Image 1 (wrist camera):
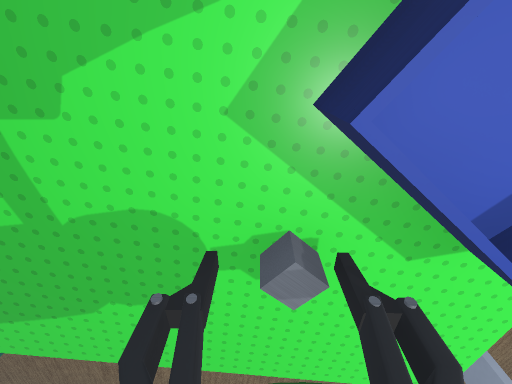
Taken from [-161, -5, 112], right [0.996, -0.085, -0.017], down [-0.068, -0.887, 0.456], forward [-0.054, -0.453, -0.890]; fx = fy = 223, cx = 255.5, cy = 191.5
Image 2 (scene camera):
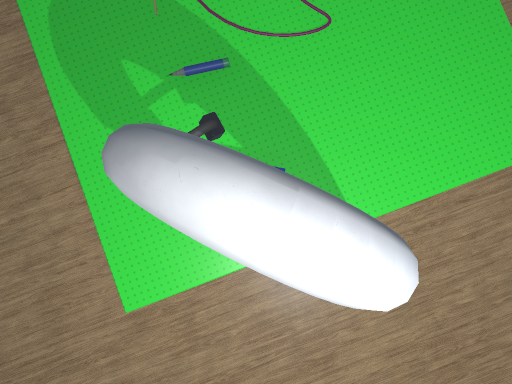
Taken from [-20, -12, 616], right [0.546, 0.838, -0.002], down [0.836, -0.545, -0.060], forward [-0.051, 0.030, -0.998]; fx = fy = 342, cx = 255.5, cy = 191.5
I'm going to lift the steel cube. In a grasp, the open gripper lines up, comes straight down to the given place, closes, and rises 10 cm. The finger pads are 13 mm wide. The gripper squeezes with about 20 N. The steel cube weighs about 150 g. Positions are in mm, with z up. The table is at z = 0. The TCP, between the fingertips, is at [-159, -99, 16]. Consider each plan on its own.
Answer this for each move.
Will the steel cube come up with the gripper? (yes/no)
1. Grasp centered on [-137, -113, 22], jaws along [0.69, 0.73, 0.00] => yes
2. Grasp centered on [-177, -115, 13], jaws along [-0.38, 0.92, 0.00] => no
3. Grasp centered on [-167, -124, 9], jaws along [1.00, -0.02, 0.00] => no
